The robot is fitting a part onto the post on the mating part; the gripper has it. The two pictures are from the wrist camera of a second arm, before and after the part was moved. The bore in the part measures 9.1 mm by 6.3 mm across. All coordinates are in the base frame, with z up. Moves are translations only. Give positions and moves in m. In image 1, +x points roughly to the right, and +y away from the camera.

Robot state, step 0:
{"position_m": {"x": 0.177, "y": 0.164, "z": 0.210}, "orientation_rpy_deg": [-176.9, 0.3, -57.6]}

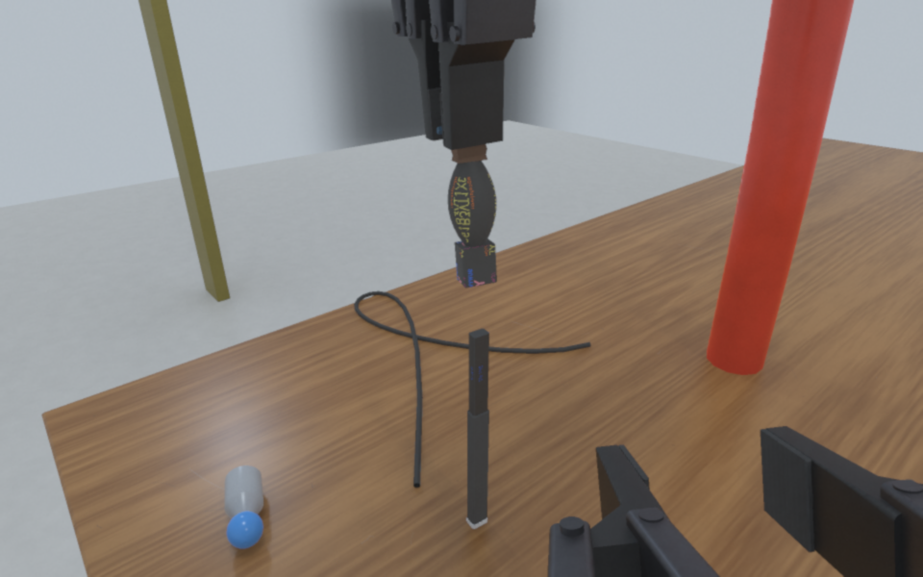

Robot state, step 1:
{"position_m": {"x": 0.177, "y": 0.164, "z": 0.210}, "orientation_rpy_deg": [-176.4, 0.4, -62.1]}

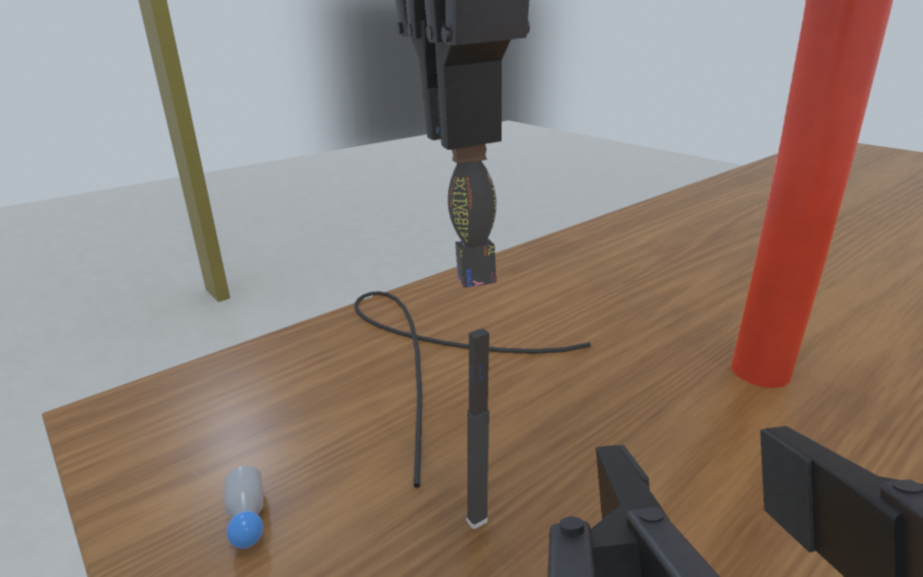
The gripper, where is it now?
{"x": 0.177, "y": 0.164, "z": 0.210}
